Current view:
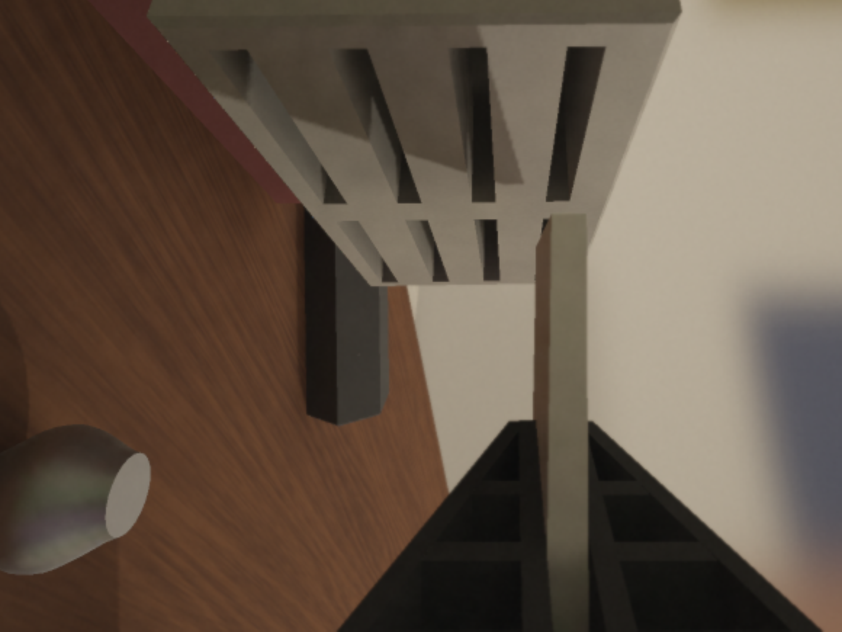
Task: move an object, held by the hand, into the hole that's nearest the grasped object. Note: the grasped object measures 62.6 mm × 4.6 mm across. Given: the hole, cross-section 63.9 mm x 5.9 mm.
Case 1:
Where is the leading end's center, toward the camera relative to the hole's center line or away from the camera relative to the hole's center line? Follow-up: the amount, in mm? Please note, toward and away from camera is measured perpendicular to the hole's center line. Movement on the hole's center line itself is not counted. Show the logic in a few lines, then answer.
Leading end at (554, 233), hole at (568, 142)
Gap along the axis ≈ 18.6 mm
Pushed straight in, it lands at (549, 142)
Its miss has a component of 1.0 px toward the camera
Scale that way ≈ 2.28 px/mm
Offset = 1.0 / 2.28 = 0.4 mm
Final answer: 0.4 mm toward

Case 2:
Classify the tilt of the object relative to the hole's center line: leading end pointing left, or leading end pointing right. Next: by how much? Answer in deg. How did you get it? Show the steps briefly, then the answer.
Leading end at (554, 233)
50 mm back along its center line: (550, 557)
If it were straight, that would be at (572, 581)
The difference has a component of 22.5 px left
At about 6.75 px/mm, that's 22.5 / 6.75 = 3.3 mm
Its back end leans asin(3.3 / 50) = 4° that way, so its leading end points right
Final answer: 4° right

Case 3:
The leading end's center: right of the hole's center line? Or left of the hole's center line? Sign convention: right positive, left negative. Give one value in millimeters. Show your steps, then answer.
Leading end at (554, 233), hole at (568, 142)
Gap along the axis ≈ 18.6 mm
Pushed straight in, it lands at (549, 142)
Its miss has a component of 19.0 px left
Scale that way ≈ 5.09 px/mm
Offset = 19.0 / 5.09 = 3.7 mm
Final answer: -3.7

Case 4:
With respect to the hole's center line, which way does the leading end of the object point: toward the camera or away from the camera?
Toward

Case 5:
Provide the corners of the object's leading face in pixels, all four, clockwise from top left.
(551, 212), (586, 213), (556, 246), (536, 245)

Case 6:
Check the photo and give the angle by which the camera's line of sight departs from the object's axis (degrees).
85
